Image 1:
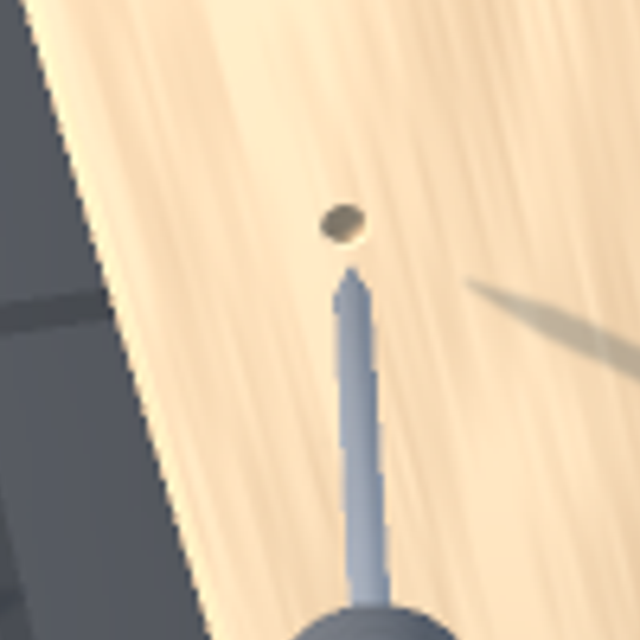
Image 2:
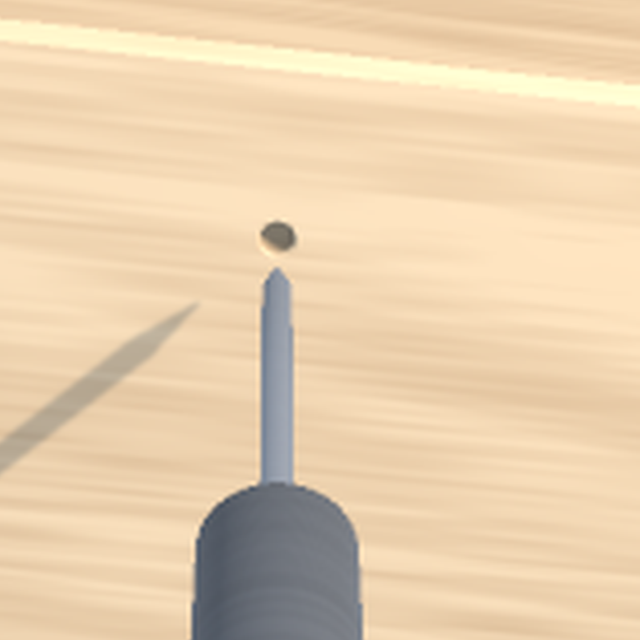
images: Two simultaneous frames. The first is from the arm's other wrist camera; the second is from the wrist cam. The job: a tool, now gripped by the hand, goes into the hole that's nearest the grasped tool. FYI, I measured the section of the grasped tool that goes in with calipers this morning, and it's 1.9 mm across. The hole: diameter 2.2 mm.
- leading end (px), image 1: (350, 267)
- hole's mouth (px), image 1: (345, 226)
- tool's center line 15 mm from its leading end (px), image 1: (360, 441)
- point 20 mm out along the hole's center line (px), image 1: (358, 455)
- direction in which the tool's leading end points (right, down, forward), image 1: [-0.01, -0.43, 0.90]
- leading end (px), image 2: (277, 268)
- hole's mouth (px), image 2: (277, 239)
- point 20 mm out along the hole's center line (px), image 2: (277, 391)
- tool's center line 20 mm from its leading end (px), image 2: (277, 427)
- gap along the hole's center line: 3.9 mm
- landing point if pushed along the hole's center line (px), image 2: (277, 241)
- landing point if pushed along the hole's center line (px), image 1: (348, 225)
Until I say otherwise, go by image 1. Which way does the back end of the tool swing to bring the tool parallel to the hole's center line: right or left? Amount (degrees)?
0°
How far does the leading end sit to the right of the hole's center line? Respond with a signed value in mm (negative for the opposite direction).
0.1
